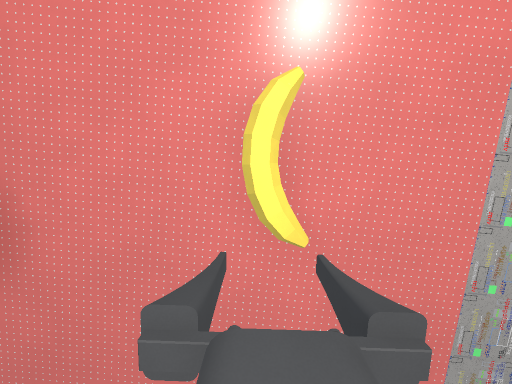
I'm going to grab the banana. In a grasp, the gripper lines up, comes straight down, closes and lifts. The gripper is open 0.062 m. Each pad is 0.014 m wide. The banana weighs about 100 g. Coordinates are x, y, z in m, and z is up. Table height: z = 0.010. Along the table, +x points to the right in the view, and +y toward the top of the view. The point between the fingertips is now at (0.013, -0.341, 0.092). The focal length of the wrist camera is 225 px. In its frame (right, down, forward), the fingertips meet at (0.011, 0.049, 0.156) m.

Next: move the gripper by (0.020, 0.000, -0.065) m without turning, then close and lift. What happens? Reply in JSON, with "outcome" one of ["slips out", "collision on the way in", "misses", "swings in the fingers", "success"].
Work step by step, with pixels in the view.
Open fingertips: (256, 232) and (319, 234)
Their height above the table: 0.017 m
Way in: clear.
The fingers overlap it by 0.009 m from their tips.
They meet a corner or a slope.
That's too steep for friction to hold.
Answer: {"outcome": "slips out"}
